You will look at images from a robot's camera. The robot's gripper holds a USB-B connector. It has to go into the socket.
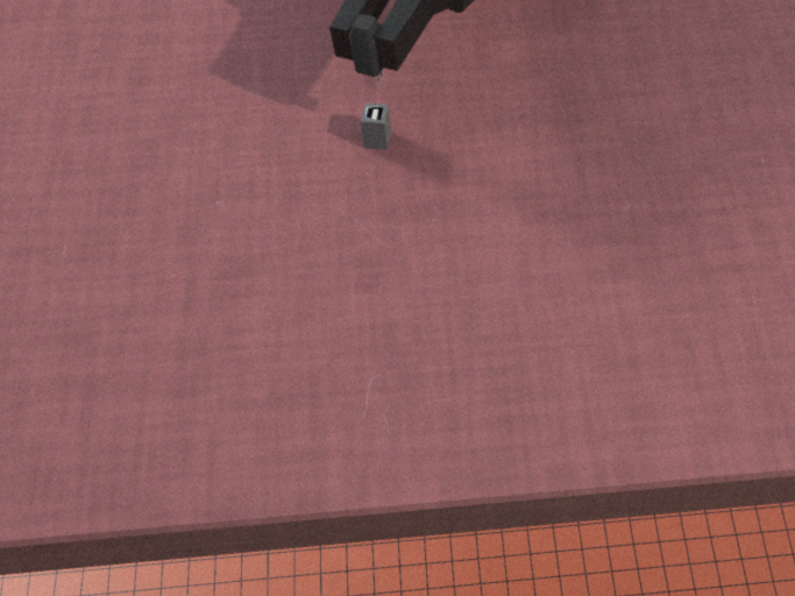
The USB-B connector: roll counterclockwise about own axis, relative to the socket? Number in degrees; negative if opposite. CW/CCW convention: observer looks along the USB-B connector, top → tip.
-14
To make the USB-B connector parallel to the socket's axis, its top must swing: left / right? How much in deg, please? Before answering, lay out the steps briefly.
Tip at (374, 83)
30 mm back along its center line: (366, 38)
If it were straight, that would be at (369, 38)
The difference has a component of 2.5 px left
At about 2.14 px/mm, that's 2.5 / 2.14 = 1.2 mm
Its top leans asin(1.2 / 30) = 2° that way, so its tip points right
Answer: right, 2°
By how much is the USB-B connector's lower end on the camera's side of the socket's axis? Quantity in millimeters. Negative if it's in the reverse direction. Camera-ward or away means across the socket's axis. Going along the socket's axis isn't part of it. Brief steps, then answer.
Tip at (374, 83), socket at (374, 113)
Gap along the axis ≈ 16.6 mm
Pushed straight in, it lands at (376, 107)
Its miss has a component of 5.7 px away from the camera
Scale that way ≈ 1.48 px/mm
Offset = 5.7 / 1.48 = 3.9 mm
Answer: -3.9
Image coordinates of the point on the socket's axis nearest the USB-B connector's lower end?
(371, 89)
